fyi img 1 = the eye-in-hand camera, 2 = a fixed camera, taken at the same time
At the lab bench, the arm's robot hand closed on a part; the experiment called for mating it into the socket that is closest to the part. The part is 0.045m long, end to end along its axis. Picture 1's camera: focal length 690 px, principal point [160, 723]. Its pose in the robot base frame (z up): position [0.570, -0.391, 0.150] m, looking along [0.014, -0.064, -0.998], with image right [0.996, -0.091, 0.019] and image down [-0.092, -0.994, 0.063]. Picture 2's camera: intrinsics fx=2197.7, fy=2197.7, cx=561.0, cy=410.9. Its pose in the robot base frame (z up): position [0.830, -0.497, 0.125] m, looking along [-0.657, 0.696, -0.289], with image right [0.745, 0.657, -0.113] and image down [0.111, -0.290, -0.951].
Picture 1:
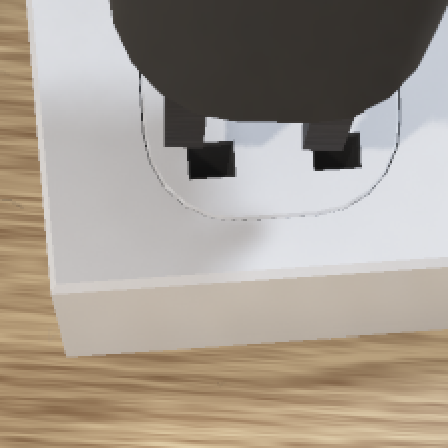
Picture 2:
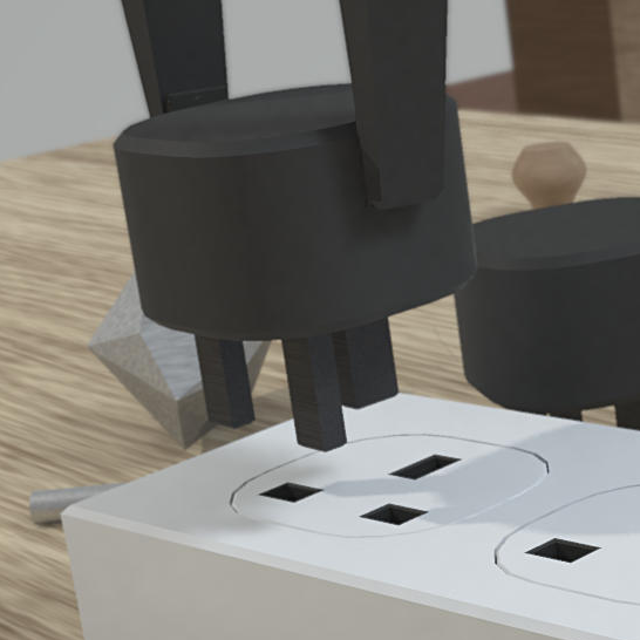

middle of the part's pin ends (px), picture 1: [253, 74]
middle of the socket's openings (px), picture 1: [270, 98]
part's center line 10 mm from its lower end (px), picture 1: [264, 13]
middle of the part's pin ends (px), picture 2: [329, 416]
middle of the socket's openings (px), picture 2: [388, 482]
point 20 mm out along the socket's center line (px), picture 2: [370, 351]
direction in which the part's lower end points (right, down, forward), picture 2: [0.11, 0.95, 0.29]
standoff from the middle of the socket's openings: 11 mm
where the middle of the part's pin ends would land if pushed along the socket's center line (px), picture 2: [340, 488]
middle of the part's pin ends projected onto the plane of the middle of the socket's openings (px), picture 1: [243, 130]

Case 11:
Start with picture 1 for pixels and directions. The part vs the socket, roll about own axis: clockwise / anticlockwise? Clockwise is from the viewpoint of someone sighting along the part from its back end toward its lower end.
clockwise

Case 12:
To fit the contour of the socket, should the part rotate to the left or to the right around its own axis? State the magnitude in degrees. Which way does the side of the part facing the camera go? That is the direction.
5° right

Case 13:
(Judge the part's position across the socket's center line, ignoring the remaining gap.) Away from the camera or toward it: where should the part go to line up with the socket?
Away from it

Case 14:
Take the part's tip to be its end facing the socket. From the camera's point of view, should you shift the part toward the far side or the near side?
The far side

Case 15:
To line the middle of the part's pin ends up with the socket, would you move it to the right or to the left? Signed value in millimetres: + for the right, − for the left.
3
